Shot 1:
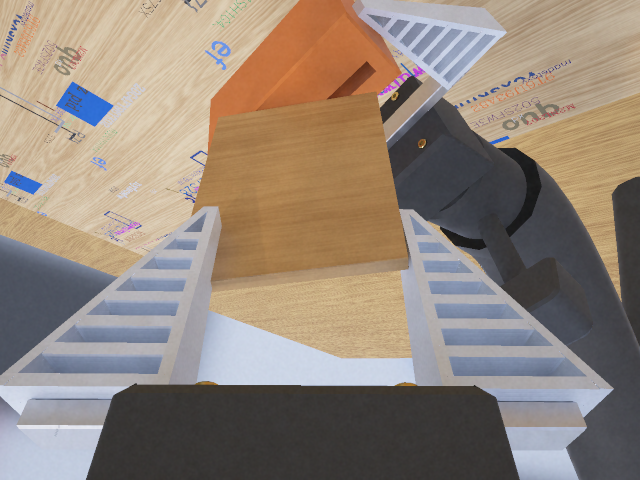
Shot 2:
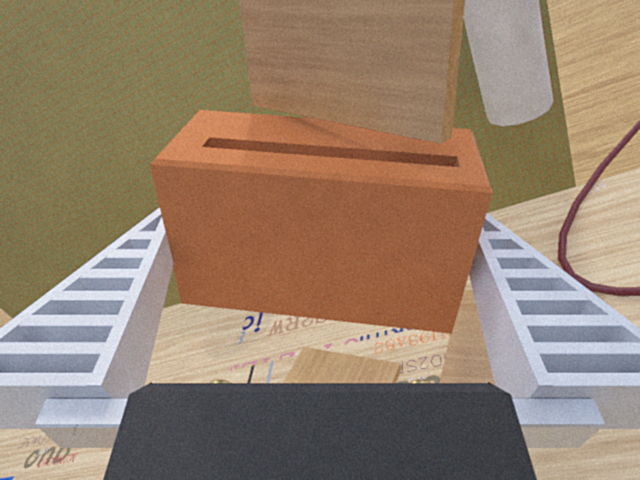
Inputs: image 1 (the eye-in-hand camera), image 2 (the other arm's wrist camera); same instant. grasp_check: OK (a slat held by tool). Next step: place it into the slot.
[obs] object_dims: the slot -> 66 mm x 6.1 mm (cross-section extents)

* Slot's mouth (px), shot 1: [312, 121]
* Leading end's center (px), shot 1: [297, 109]
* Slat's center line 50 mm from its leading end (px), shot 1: [292, 188]
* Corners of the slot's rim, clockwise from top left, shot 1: [256, 165], [366, 61], [376, 71], [266, 172]
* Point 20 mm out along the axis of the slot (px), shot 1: [318, 148]
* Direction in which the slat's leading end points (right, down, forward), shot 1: [-0.01, -0.72, 0.70]
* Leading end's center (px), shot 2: [338, 119]
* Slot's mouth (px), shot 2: [328, 151]
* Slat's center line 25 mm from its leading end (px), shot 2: [334, 18]
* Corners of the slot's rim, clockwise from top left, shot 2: [209, 137], [457, 156], [460, 167], [201, 147]
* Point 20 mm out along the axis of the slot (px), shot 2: [331, 72]
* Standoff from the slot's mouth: 4 mm
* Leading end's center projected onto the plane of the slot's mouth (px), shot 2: [337, 134]
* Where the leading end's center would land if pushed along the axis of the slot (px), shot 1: [296, 104]
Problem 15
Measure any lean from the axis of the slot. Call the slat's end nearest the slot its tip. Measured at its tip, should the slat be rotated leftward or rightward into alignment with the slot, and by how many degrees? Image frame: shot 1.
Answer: Leftward, 7°
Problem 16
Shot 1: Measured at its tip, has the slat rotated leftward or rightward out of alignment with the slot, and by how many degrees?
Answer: Rightward, 7°
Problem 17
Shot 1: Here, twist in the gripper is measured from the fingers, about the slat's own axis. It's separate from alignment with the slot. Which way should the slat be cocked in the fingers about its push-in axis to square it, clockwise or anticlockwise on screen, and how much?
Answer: clockwise, 11°
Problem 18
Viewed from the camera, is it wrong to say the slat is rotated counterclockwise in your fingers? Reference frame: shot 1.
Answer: No
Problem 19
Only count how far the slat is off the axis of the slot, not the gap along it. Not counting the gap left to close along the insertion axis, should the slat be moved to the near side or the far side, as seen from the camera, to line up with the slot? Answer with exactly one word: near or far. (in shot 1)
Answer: far
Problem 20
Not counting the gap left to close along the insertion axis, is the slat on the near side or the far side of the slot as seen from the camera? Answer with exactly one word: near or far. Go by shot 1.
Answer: near
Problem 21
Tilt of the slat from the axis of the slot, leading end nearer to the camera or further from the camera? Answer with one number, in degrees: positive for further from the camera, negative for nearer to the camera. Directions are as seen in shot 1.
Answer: 2
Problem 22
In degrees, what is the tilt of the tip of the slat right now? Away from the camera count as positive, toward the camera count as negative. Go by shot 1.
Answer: +2°
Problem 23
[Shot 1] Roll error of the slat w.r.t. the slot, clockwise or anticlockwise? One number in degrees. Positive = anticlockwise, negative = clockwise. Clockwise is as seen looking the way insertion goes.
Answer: -34
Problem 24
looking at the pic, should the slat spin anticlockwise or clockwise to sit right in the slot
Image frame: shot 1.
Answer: anticlockwise
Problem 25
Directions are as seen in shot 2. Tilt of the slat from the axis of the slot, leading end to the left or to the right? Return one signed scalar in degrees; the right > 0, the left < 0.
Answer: 4
